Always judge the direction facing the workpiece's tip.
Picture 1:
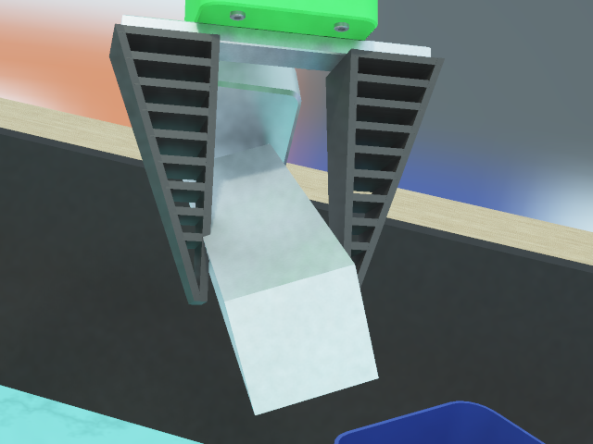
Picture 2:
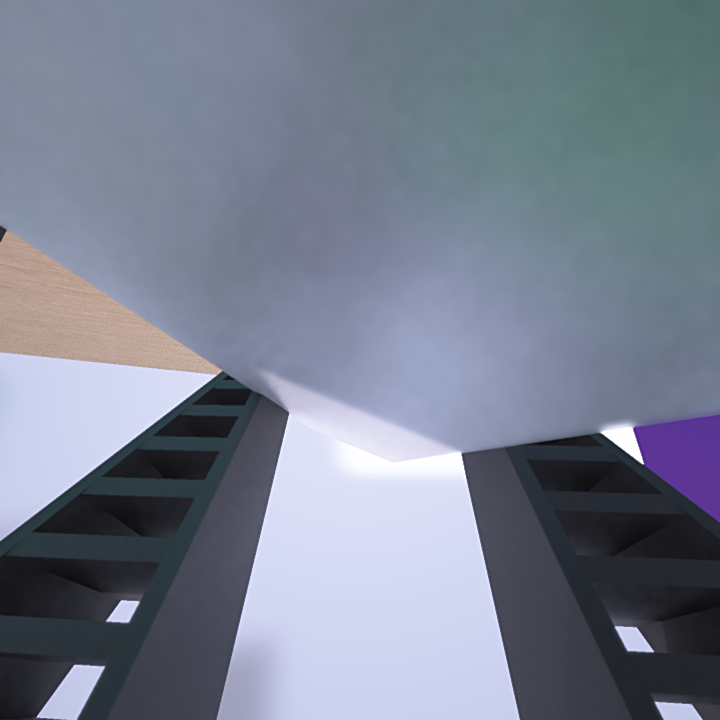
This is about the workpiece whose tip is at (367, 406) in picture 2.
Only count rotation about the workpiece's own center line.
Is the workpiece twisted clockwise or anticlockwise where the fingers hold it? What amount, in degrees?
20° anticlockwise
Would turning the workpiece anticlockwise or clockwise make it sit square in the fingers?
Clockwise
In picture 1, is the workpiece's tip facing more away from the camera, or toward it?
Toward
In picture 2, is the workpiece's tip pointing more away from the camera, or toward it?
Away
